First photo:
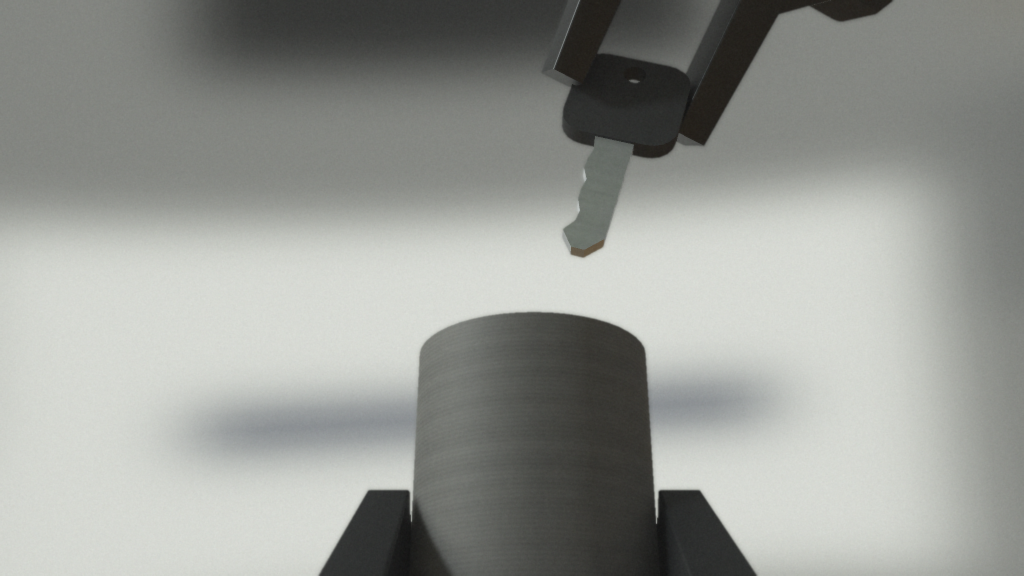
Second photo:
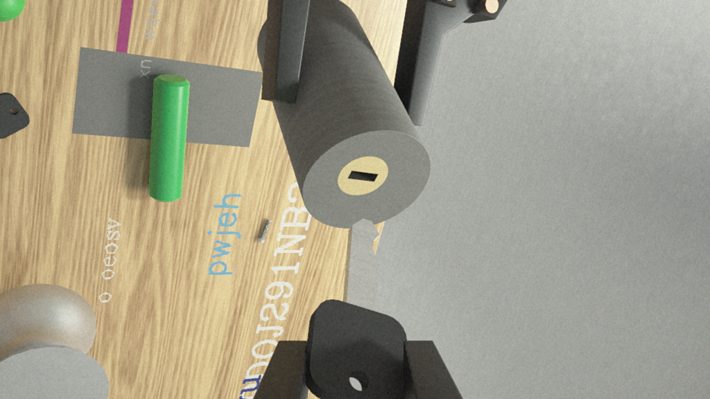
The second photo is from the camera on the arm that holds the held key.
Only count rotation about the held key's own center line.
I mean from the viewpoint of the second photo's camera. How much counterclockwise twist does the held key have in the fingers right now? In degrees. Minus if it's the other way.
-24
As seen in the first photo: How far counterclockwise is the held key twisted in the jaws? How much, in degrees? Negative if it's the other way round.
24
